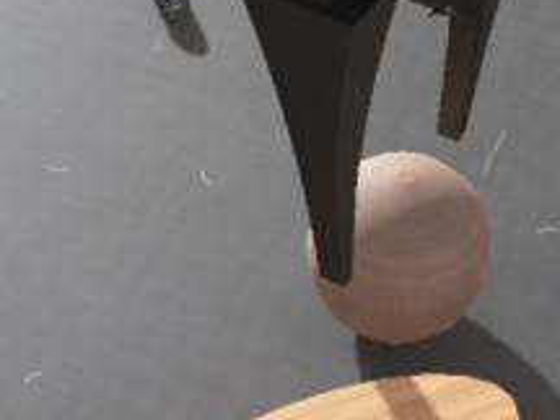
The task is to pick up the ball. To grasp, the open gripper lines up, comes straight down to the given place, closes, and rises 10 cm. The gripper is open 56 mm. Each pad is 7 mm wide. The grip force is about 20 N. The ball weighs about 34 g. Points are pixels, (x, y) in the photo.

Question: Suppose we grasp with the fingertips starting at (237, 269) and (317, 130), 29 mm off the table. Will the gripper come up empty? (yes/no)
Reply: yes
